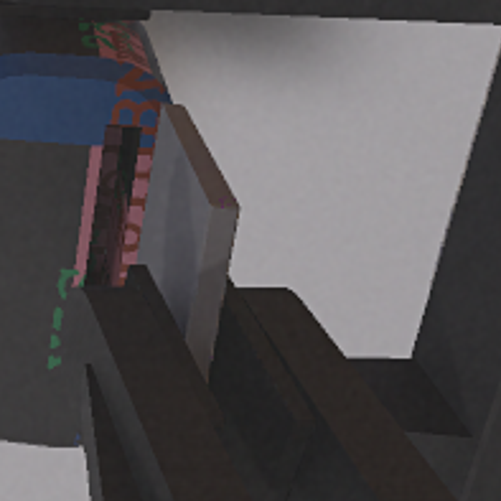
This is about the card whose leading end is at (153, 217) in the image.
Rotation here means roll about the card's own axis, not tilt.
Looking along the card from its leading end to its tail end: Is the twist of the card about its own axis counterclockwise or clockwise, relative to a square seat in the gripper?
counterclockwise

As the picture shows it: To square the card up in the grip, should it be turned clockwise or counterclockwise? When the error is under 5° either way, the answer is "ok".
ok

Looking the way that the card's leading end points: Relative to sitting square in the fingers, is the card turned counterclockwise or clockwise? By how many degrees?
3° clockwise
